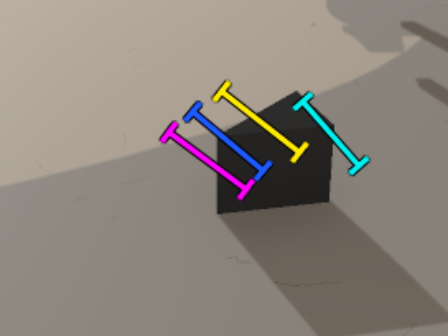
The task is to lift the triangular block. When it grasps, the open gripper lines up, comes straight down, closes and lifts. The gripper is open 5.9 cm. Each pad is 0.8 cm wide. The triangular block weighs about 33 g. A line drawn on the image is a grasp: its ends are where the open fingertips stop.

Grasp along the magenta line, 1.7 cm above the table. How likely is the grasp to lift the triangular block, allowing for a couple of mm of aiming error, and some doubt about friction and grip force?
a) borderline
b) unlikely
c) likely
c
